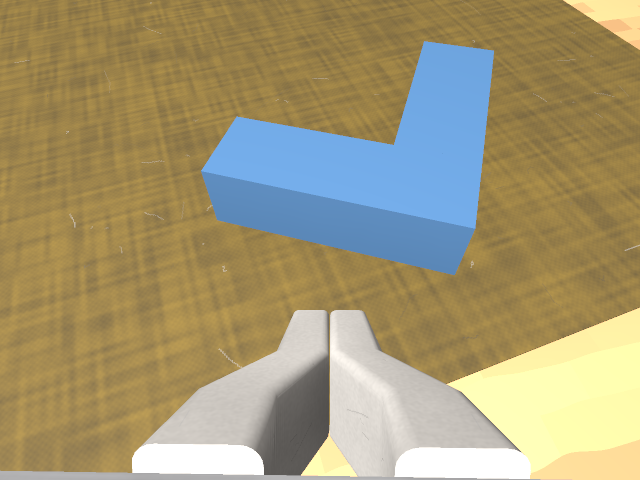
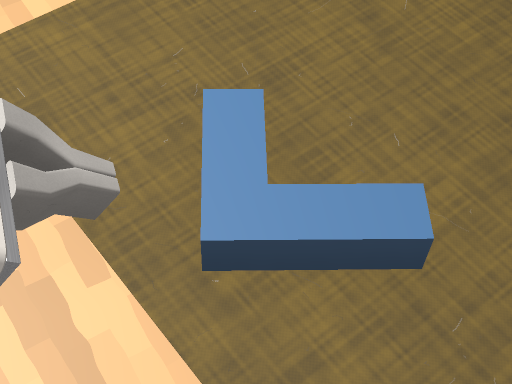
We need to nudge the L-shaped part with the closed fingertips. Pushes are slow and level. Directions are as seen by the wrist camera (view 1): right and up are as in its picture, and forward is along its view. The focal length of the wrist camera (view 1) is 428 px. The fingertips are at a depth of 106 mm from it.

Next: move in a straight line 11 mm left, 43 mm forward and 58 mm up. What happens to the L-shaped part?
It slides, and turns clockwise by about 25° (seen from above).

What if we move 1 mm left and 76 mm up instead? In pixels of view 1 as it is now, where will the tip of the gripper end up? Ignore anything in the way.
(325, 42)

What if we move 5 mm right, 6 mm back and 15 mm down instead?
(351, 418)

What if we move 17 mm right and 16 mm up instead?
(399, 286)

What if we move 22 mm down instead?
(329, 437)
